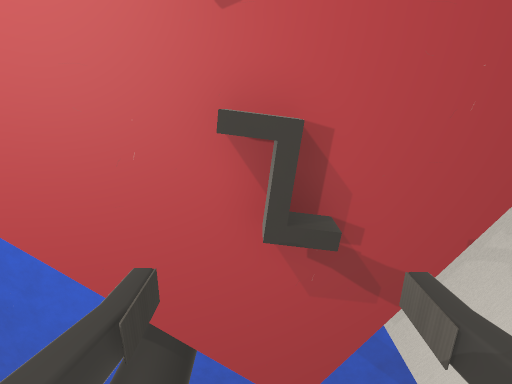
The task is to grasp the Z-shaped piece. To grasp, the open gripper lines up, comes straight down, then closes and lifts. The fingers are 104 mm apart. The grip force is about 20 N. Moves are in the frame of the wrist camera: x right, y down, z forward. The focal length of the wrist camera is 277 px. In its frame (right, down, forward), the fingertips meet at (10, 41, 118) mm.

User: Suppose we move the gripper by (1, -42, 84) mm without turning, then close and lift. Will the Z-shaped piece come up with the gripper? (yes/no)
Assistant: yes
